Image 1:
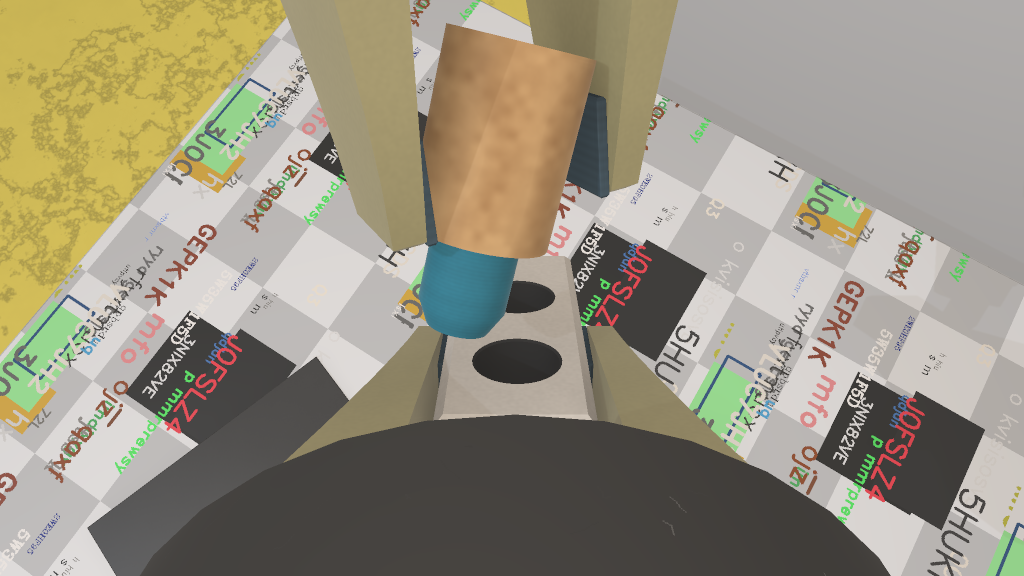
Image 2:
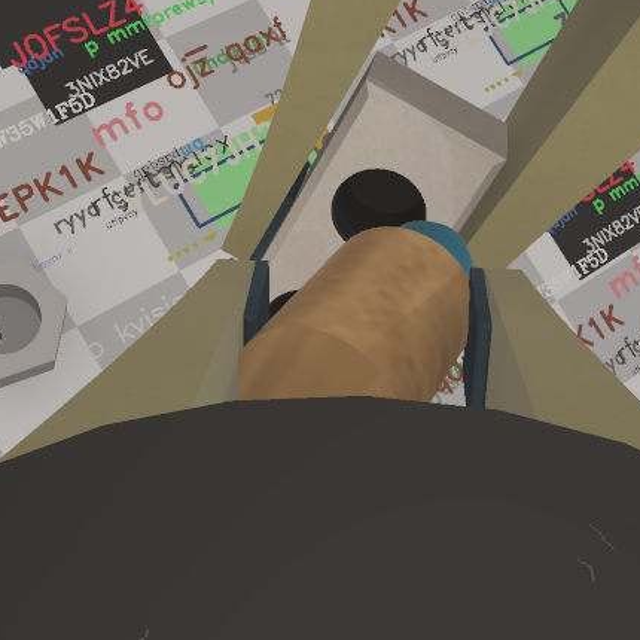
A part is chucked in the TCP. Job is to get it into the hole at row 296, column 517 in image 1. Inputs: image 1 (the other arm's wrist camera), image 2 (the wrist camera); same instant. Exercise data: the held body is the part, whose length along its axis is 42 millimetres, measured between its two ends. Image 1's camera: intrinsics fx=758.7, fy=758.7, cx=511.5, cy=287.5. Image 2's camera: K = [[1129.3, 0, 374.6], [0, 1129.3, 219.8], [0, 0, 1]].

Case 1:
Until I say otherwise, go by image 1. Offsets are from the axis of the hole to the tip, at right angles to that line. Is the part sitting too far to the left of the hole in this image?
Yes

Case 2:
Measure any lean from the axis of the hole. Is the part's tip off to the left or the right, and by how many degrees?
The left, 14°

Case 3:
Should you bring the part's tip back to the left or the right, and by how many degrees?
The right, 14°

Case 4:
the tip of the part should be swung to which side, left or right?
right

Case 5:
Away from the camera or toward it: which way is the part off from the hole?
toward

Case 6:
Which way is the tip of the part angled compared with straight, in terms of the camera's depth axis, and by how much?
Toward the camera, 6°

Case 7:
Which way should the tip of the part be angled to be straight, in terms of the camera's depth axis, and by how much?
Away from the camera, 6°
